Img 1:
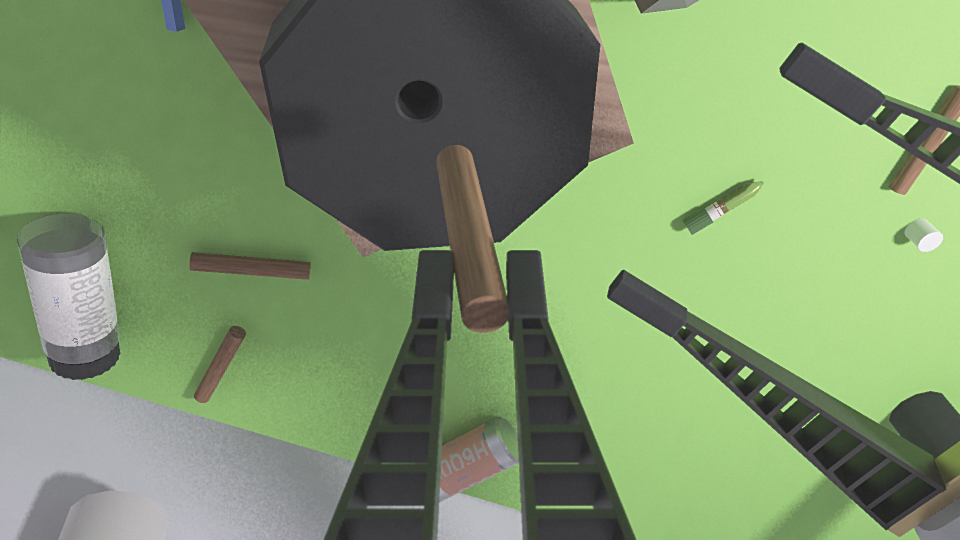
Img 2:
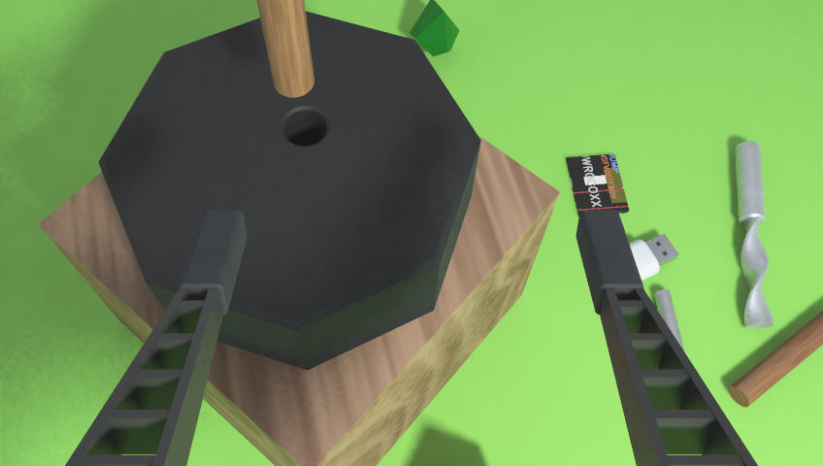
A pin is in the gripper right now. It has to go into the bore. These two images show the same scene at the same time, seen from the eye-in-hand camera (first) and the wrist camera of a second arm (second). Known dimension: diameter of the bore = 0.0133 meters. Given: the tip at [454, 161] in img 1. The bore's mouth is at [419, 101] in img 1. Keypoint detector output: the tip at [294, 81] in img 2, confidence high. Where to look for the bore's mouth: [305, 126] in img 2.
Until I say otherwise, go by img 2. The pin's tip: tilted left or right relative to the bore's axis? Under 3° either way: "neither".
neither
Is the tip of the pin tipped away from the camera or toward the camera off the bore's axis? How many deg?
1° away
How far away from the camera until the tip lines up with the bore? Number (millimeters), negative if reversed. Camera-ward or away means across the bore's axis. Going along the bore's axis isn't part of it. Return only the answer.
9
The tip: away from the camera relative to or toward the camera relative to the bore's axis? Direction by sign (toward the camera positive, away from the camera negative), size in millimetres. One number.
9
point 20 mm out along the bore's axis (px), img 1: [422, 130]
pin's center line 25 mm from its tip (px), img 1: [464, 209]
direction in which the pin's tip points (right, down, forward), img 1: [-0.13, -0.62, 0.78]
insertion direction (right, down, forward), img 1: [-0.11, -0.62, 0.78]
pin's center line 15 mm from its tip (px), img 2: [287, 42]
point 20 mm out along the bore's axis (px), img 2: [298, 84]
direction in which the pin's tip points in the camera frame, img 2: [-0.03, 0.45, 0.89]
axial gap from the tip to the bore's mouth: 33 mm
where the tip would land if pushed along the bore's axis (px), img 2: [306, 151]
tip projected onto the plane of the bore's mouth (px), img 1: [445, 110]
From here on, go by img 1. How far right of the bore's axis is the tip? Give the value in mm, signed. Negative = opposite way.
8
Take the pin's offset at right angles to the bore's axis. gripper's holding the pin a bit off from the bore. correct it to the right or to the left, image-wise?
to the left
